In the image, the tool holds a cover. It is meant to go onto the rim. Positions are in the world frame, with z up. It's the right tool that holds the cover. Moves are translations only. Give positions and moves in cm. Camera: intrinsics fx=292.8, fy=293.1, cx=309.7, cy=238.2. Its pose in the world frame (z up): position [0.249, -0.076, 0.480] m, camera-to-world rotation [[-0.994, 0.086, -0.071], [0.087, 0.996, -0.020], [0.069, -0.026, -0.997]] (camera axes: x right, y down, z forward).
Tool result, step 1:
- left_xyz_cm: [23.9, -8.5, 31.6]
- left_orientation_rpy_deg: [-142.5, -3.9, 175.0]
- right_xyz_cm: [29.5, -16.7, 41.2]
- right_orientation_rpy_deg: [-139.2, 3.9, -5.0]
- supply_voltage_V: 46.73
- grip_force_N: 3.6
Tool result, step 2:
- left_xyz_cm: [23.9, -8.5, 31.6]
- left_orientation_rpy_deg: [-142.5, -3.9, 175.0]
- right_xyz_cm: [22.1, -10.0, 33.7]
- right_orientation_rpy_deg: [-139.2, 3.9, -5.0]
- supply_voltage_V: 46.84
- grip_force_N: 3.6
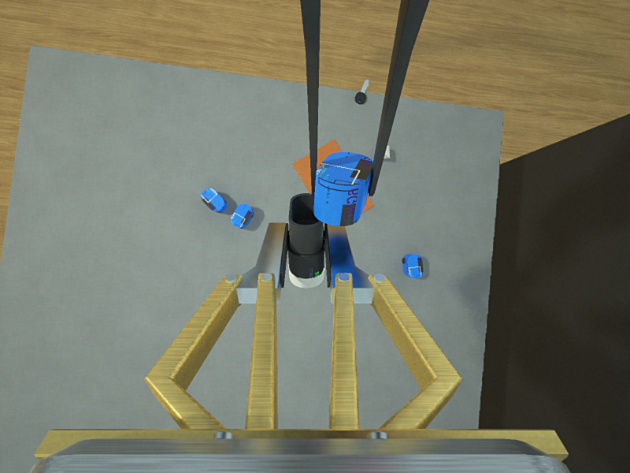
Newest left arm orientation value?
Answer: [-142.5, -3.9, 175.0]
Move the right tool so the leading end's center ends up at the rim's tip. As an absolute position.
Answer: [23.9, -10.0, 33.5]
